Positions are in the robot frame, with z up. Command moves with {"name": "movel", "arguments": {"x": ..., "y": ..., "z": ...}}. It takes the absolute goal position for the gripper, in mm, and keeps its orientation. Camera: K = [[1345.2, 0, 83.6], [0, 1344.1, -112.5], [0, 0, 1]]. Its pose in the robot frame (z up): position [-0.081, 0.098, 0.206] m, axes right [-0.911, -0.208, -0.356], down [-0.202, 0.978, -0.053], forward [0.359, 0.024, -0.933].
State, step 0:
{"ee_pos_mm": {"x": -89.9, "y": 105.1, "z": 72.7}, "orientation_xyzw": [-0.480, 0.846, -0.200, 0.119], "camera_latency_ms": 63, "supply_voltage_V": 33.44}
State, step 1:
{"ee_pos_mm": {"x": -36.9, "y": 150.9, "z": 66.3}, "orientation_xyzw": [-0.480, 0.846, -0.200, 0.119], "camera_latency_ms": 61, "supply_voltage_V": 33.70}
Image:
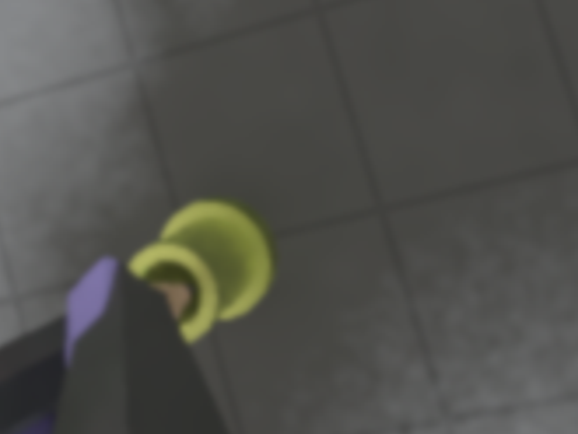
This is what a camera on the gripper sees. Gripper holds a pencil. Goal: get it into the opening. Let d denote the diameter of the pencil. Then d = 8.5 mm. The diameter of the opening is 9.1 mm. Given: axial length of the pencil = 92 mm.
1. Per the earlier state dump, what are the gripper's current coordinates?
{"x": -36.9, "y": 150.9, "z": 66.3}
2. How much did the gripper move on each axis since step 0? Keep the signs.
{"x": 53.0, "y": 45.8, "z": -6.4}
